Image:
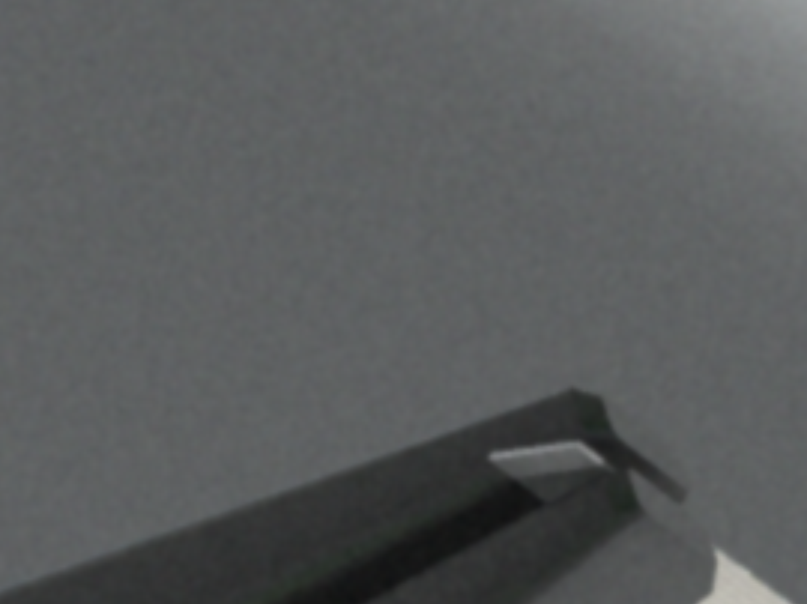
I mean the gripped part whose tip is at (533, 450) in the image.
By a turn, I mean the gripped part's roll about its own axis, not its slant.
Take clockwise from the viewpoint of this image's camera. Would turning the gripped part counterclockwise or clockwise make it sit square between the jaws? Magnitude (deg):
counterclockwise, 22 deg
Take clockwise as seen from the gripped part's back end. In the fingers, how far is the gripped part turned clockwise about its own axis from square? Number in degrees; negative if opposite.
-22
